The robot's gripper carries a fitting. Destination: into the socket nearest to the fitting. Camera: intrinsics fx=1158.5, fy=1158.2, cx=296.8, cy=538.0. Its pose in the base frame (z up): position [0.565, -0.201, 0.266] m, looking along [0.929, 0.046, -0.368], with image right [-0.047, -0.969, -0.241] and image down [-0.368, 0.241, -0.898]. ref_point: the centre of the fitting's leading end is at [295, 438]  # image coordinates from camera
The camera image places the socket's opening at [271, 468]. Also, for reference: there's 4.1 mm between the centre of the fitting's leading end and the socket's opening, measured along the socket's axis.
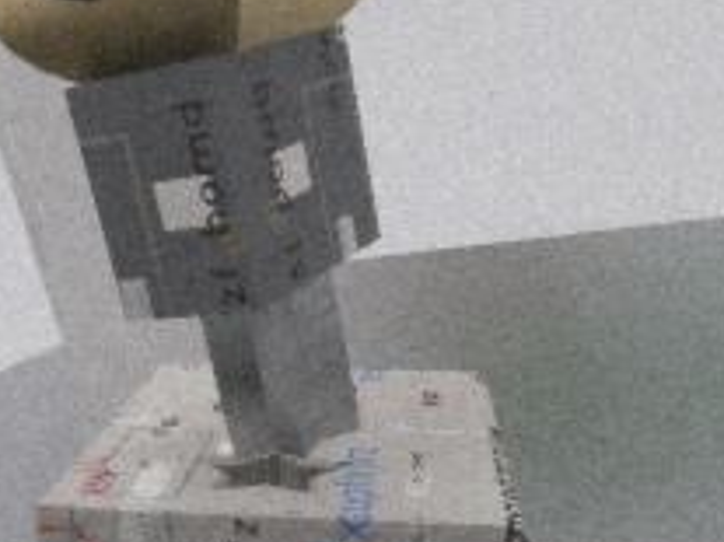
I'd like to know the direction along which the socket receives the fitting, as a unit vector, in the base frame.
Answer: [0.00, 0.25, -0.97]
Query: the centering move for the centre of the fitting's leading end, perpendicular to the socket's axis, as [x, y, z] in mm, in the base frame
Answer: [0.7, 2.9, 0.7]
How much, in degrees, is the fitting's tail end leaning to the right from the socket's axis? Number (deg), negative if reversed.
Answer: -12
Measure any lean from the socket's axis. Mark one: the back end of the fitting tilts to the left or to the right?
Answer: left
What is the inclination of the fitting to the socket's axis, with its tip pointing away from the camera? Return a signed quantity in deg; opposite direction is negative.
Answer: 3
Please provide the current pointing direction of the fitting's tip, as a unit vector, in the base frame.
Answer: [0.04, 0.04, -1.00]
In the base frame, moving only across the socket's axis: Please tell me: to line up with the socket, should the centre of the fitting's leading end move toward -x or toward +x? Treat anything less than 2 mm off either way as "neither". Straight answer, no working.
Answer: neither
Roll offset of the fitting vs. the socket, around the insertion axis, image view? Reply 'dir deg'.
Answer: cw 24
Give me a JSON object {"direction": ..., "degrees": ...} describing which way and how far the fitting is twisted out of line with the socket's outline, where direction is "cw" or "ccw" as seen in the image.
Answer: {"direction": "cw", "degrees": 24}
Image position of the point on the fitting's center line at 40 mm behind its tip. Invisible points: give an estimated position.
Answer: [220, 97]
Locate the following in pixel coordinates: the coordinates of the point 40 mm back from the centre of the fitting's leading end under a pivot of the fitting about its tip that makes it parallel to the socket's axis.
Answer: [299, 88]
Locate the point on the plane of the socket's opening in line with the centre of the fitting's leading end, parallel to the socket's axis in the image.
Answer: [295, 470]
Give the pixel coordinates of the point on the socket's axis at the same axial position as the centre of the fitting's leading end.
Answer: [271, 437]
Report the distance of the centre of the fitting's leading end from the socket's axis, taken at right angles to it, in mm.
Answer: 3.1 mm
